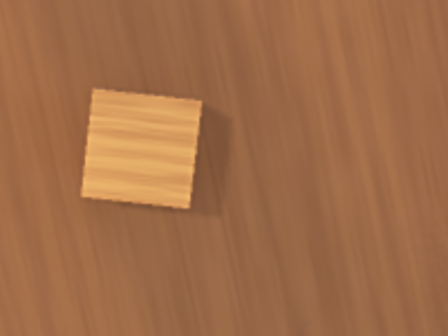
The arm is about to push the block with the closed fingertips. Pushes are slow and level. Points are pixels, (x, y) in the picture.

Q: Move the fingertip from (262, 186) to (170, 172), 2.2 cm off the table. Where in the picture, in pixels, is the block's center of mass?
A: (140, 145)

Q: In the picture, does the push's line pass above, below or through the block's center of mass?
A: Below it

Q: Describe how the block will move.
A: It slides, and turns clockwise by about 10° (seen from above).
